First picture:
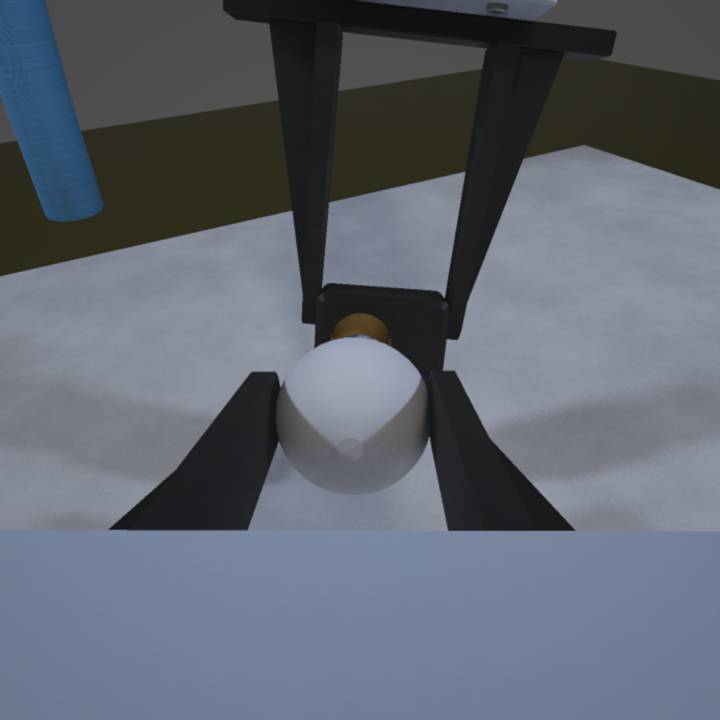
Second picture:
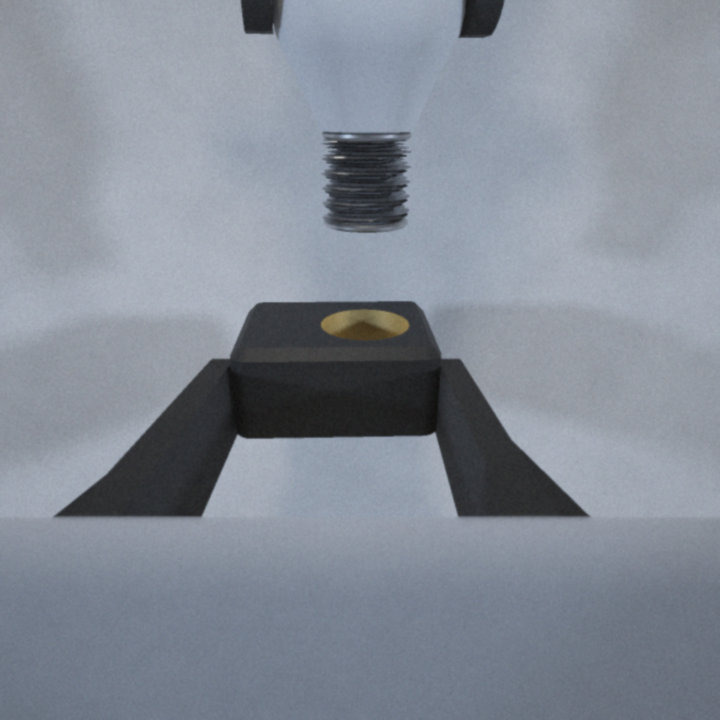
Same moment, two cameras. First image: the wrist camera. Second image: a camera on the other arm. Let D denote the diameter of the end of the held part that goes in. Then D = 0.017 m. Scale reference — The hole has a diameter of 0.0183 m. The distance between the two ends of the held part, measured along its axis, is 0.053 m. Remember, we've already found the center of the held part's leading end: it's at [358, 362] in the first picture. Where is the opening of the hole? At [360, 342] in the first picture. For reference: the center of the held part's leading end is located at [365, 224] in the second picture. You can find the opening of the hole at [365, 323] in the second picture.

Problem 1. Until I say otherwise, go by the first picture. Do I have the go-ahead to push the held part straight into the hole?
Yes. It's lined up and straight, so slide it straight in.
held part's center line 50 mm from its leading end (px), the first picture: [351, 442]
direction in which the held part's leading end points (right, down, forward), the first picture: [0.03, -0.29, 0.96]
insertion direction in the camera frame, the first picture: [0.03, -0.29, 0.96]
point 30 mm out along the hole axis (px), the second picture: [366, 173]
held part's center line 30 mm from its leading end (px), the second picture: [367, 49]
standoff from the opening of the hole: 20.5 mm
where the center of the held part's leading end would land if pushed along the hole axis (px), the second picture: [365, 323]
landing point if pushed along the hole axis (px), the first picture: [360, 342]
